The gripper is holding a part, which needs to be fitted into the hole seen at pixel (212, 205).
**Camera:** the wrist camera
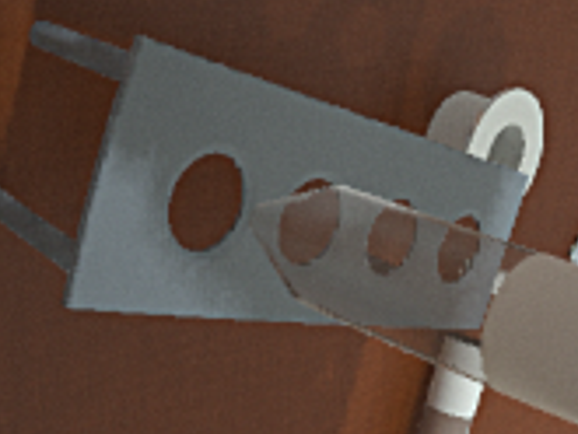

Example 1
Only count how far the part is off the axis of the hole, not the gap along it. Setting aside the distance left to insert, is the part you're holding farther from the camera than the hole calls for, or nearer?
Nearer
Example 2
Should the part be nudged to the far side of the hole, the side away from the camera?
Yes
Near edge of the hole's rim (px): (178, 188)
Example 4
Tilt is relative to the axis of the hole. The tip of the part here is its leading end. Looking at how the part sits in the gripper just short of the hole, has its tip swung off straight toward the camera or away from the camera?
Its tip has swung 3° away from the camera.
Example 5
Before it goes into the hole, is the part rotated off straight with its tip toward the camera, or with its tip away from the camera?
It's rotated with its tip away from the camera.
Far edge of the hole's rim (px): (244, 220)
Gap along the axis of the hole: 25.8 mm
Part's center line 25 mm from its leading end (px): (380, 267)
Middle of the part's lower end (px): (259, 217)
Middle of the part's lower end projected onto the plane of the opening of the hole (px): (160, 170)
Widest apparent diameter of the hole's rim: 103 px
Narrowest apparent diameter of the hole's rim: 73 px
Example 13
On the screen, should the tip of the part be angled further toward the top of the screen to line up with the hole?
Yes
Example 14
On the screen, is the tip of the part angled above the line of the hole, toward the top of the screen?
No
